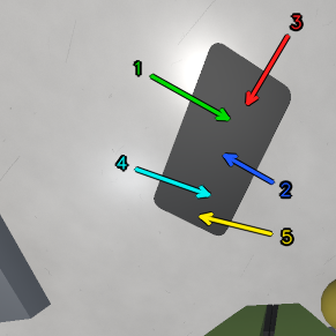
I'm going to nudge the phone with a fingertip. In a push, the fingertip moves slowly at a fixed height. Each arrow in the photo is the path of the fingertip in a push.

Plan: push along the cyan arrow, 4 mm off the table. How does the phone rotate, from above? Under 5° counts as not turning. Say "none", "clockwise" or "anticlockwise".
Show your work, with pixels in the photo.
The push goes from (136, 169) to (208, 194).
In the photo, it goes mostly right.
The center of mass is at (219, 150).
The push's line passes below the center of mass.
Pushing right, below the center of mass, turns it counterclockwise.
Answer: anticlockwise
